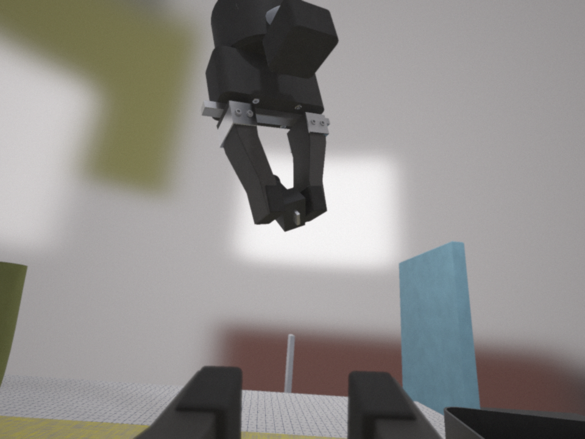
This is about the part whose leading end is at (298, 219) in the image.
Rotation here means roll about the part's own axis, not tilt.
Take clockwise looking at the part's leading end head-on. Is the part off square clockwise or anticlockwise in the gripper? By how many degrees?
anticlockwise, 17 degrees

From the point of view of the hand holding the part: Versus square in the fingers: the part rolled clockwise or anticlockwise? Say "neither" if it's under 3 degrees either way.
clockwise
